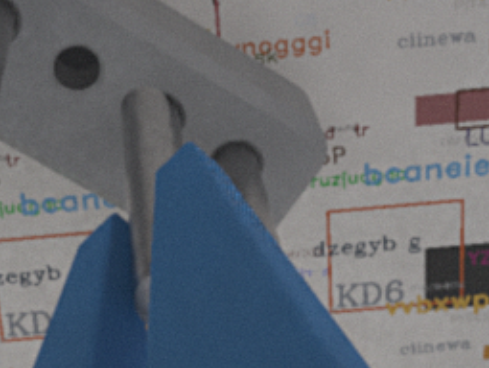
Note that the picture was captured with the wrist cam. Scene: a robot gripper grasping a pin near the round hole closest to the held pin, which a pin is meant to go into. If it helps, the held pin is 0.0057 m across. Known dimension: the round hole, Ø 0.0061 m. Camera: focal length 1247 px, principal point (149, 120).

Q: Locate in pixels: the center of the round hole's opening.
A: (76, 69)
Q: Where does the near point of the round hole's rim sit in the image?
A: (76, 47)
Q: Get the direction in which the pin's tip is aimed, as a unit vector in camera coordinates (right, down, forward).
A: [-0.05, -0.39, 0.92]
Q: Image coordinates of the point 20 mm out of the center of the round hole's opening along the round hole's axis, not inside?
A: (72, 129)
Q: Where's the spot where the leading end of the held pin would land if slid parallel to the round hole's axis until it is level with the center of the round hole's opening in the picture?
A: (141, 61)
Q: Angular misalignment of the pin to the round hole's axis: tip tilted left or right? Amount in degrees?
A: 1.1 degrees left
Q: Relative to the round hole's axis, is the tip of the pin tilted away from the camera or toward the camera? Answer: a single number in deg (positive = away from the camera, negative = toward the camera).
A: -0.9
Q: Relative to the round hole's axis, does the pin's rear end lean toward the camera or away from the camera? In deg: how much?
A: 0.9 degrees away
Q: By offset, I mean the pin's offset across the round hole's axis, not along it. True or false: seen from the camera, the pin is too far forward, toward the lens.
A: True
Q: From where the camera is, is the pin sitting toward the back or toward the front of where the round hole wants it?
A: front
